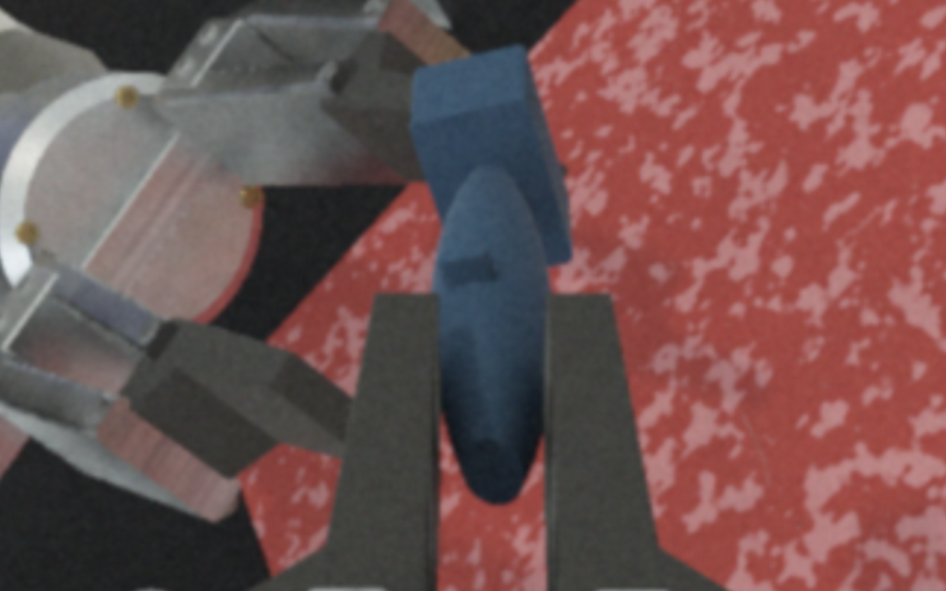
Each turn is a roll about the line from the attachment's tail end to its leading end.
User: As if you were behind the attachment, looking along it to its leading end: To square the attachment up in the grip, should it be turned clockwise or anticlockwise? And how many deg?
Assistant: 15° clockwise
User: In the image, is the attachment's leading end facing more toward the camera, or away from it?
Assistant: Away
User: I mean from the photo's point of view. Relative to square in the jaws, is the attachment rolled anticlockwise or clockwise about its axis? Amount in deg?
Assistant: 15° anticlockwise
